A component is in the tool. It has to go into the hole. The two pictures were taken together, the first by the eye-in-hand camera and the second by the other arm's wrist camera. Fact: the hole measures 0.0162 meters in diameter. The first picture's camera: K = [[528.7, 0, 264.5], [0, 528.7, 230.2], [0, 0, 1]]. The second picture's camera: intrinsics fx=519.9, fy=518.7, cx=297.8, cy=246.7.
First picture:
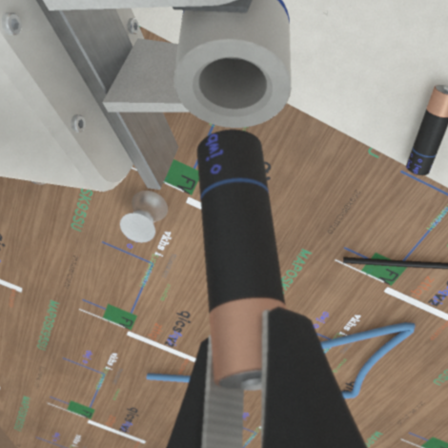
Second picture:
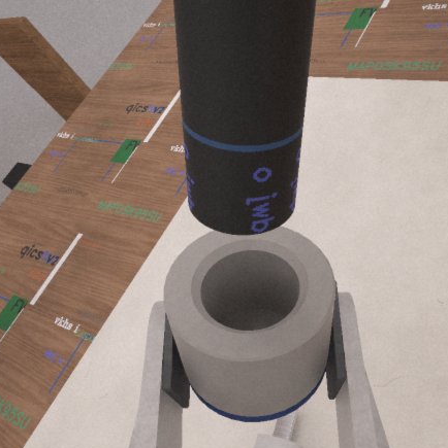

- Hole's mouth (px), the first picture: [232, 88]
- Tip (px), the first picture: [229, 148]
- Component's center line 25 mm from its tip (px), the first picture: [240, 251]
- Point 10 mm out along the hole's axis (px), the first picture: [231, 120]
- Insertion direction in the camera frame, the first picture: [0.01, -0.86, 0.52]
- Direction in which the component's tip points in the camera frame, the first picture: [-0.12, -0.88, 0.46]
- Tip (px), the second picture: [242, 202]
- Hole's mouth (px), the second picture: [249, 283]
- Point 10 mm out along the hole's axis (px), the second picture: [246, 242]
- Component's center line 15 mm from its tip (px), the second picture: [243, 99]
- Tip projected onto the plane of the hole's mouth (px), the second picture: [250, 283]
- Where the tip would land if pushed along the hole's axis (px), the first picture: [232, 88]

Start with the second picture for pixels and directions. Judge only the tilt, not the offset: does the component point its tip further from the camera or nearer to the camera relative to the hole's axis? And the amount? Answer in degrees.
6° nearer

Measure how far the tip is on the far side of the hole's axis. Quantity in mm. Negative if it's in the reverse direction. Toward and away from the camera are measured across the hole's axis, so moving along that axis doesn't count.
0.0

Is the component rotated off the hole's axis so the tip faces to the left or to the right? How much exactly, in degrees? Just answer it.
5° left

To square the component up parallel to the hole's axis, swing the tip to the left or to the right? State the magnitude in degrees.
5° right
